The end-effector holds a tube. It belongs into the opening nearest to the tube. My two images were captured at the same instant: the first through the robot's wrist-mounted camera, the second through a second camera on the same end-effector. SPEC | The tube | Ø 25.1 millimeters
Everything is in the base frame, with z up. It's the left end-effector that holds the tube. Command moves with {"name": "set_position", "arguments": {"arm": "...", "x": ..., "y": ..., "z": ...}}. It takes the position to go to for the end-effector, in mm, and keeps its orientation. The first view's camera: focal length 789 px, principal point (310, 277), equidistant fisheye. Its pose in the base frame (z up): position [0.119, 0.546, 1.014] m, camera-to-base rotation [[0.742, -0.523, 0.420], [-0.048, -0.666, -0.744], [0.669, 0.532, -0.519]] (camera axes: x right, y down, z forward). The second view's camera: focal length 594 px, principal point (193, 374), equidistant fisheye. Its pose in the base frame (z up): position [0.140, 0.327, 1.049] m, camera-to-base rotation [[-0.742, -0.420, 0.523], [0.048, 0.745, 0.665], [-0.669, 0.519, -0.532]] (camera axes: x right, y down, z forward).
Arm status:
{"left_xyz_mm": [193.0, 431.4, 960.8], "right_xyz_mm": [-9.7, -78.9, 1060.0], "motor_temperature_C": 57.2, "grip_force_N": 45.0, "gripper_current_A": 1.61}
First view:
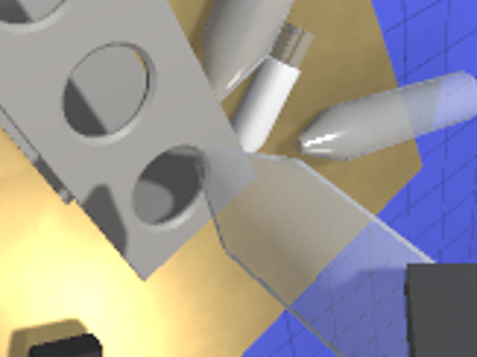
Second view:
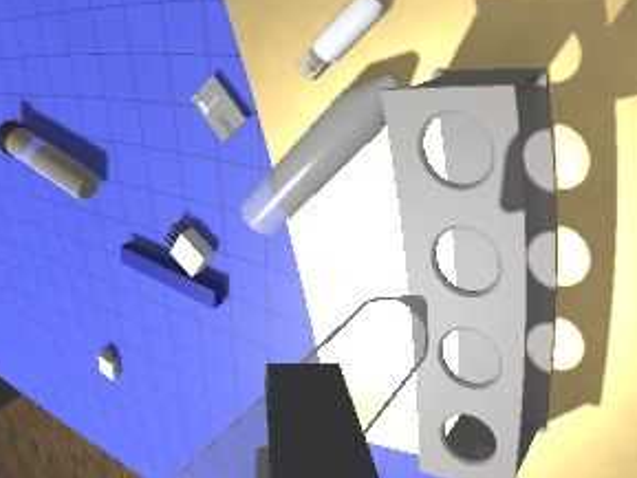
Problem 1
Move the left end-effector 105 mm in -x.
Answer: {"name": "set_position", "arguments": {"arm": "left", "x": 88.0, "y": 431.4, "z": 960.8}}
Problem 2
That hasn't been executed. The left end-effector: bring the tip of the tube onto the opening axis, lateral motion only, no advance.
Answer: {"name": "set_position", "arguments": {"arm": "left", "x": 190.6, "y": 432.4, "z": 960.8}}
